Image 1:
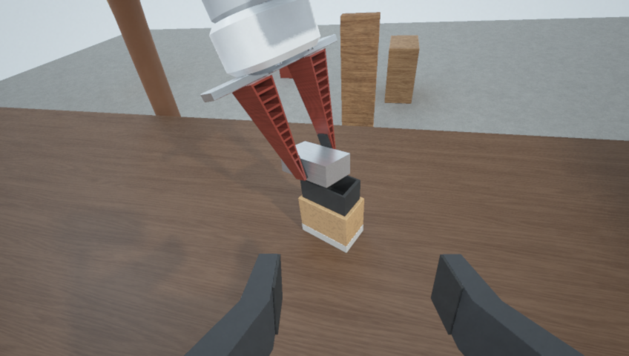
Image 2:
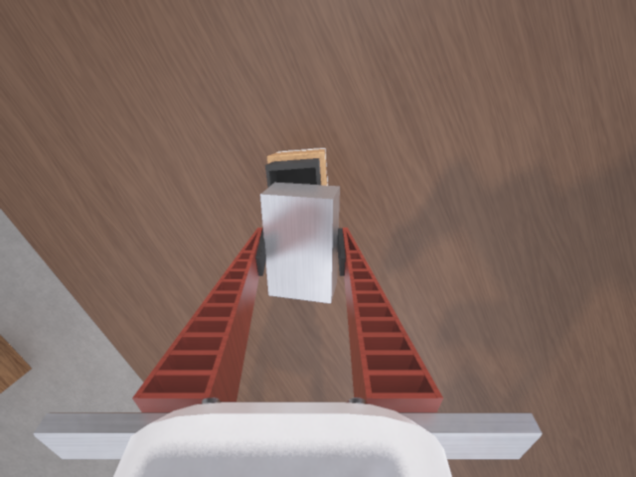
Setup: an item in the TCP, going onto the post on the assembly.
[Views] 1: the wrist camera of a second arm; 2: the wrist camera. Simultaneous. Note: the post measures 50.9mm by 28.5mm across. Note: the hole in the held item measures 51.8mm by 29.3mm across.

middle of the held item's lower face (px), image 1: (315, 172)
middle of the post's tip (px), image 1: (329, 179)
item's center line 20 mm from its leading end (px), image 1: (314, 152)
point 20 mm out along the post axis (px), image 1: (328, 162)
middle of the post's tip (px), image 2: (296, 210)
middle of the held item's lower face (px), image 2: (307, 234)
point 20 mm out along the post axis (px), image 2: (292, 219)
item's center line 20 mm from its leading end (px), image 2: (298, 251)
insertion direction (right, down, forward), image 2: [0.03, -0.31, 0.95]
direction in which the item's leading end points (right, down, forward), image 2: [0.21, -0.43, 0.88]
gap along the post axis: 0.7 cm
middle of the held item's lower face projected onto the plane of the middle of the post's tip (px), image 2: (308, 230)
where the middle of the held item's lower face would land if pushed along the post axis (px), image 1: (315, 178)
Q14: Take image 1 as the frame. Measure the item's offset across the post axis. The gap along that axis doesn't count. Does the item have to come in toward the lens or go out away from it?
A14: in
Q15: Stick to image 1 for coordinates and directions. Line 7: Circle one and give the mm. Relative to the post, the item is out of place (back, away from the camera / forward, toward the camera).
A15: Back, away from the camera, 3 mm
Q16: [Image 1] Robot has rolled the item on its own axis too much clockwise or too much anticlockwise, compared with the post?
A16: clockwise
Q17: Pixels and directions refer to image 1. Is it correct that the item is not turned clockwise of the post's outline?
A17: No
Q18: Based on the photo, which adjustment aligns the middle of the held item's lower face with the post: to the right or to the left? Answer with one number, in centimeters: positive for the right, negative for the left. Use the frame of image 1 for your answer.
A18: 1.3
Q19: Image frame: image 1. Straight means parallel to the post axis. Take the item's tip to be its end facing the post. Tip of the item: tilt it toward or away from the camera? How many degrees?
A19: Away, 13°
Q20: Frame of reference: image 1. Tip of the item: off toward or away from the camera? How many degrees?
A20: Toward, 13°
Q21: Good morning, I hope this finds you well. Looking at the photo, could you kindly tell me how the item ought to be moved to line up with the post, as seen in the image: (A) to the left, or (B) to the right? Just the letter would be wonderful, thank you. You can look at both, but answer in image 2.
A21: A
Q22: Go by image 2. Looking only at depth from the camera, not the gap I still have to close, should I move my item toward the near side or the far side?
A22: Toward the near side.
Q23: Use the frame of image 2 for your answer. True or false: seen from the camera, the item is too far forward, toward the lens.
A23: False
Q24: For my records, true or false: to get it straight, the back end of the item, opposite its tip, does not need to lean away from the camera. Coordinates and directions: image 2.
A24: True
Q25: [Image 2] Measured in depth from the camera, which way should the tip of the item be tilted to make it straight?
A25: Away from the camera
